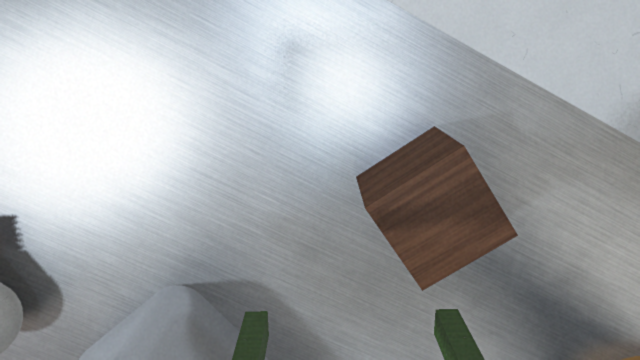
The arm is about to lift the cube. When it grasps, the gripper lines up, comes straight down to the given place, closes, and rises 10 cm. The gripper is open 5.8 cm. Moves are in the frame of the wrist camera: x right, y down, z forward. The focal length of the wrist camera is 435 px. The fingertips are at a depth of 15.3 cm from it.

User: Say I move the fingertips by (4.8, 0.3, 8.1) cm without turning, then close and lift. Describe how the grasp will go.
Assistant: It slips out as the fingers close.
